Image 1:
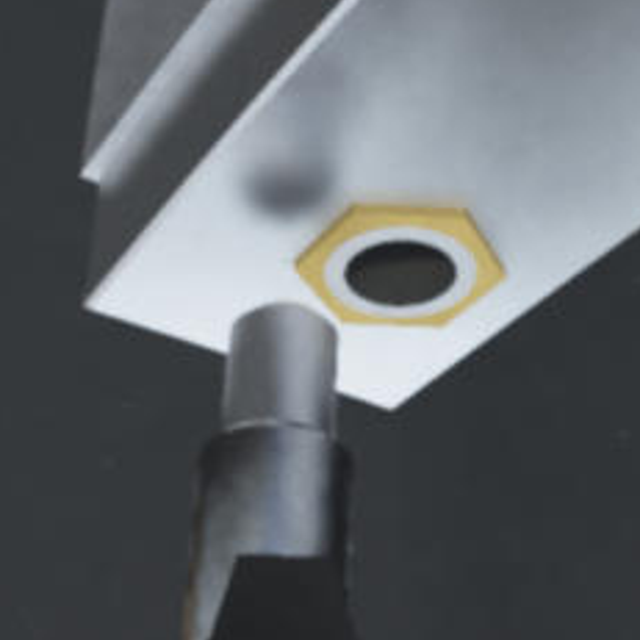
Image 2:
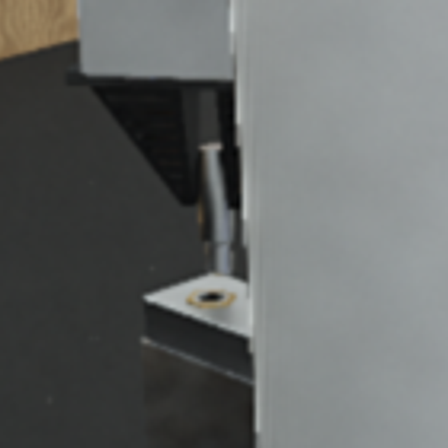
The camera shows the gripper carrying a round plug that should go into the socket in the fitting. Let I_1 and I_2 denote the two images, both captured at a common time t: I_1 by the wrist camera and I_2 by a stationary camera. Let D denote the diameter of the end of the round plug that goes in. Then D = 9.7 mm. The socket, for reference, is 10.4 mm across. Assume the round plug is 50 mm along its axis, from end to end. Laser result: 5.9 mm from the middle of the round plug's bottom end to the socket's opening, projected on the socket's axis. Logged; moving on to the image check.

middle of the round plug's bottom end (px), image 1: [285, 321]
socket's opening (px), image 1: [400, 274]
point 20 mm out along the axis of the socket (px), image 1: [406, 465]
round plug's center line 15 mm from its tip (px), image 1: [275, 472]
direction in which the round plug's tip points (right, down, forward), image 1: [0.05, -0.93, 0.36]
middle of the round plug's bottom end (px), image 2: [219, 273]
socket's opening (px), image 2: [211, 297]
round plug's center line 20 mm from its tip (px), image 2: [216, 223]
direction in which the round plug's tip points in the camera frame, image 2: [0.06, 0.95, 0.31]
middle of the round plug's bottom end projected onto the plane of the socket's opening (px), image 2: [220, 288]
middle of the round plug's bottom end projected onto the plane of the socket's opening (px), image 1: [286, 269]
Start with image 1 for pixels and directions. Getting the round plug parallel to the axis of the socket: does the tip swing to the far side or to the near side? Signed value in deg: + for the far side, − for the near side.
2
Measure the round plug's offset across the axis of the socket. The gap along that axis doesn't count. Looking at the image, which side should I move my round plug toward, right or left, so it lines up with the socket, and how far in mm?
Right, 10.4 mm
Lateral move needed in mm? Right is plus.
10.4 mm
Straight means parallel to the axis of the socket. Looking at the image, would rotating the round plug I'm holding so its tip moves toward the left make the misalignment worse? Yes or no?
No
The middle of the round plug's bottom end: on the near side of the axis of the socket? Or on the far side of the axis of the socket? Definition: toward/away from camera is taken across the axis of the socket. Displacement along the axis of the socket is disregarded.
near side
